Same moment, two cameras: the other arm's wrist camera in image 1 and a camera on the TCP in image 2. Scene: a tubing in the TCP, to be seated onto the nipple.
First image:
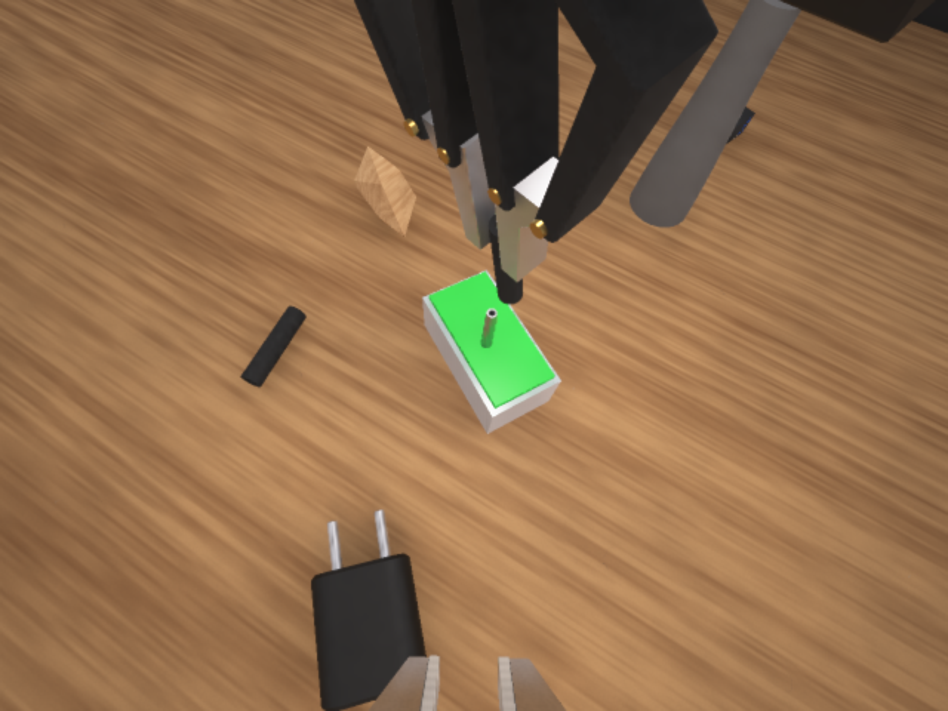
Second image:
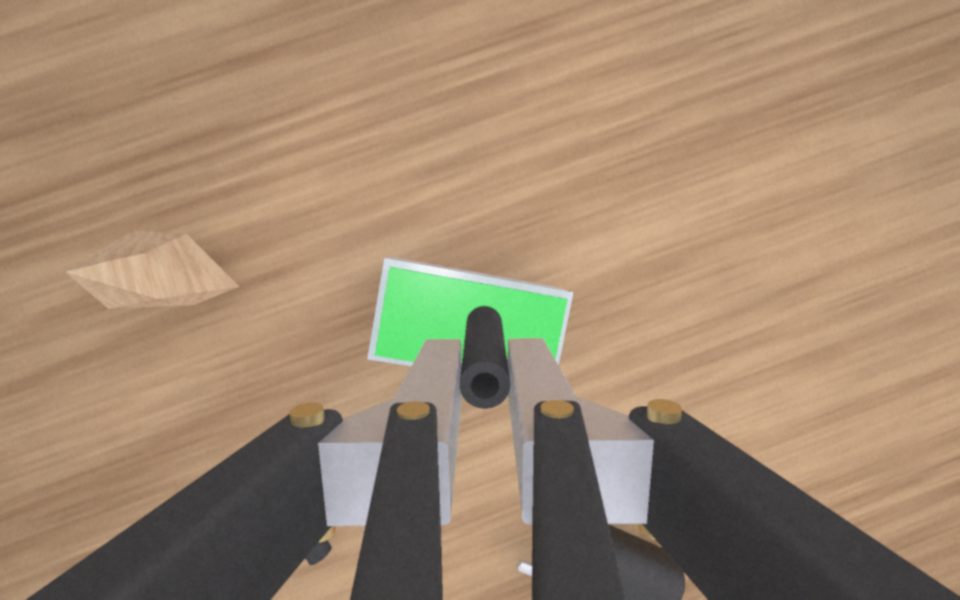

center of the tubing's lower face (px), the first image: [510, 293]
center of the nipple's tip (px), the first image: [492, 313]
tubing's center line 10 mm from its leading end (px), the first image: [509, 280]
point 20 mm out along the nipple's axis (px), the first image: [497, 284]
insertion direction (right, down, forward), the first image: [-0.06, 0.42, 0.90]
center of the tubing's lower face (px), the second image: [484, 322]
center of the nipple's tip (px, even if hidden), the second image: [487, 356]
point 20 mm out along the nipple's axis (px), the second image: [495, 373]
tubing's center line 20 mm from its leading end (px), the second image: [484, 347]
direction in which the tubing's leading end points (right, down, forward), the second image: [0.00, -0.25, 0.97]
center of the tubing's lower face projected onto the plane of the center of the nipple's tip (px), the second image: [483, 321]
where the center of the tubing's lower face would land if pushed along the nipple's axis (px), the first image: [509, 297]
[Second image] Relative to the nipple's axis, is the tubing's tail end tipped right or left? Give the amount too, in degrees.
5° left
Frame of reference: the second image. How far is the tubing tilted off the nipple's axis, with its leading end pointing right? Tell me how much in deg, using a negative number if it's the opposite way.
+5
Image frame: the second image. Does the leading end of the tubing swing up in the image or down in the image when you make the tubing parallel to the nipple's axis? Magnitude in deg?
9° down
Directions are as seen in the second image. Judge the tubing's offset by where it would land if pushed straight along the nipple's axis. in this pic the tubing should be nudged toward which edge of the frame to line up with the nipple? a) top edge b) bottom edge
b
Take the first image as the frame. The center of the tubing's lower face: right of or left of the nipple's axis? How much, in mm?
5 mm right
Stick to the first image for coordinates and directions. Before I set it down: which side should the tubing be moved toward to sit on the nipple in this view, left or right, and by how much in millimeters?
Left, 5 millimeters
